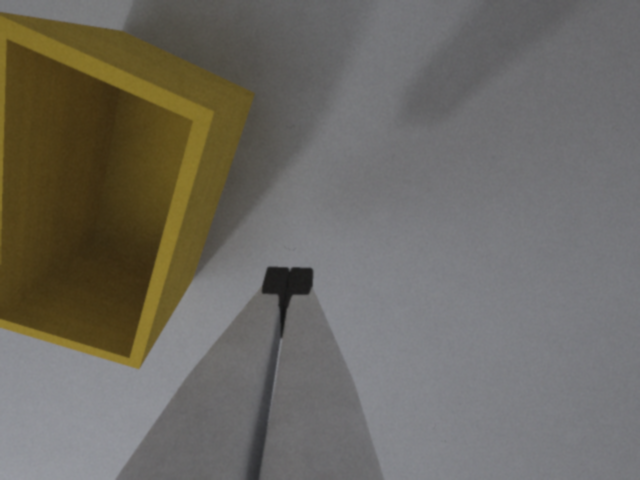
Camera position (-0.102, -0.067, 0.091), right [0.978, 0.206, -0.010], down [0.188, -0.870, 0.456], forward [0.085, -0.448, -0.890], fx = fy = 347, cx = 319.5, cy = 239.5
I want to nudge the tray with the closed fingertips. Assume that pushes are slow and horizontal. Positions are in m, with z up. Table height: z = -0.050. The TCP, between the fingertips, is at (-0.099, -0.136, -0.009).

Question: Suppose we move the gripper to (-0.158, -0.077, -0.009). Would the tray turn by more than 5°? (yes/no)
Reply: yes
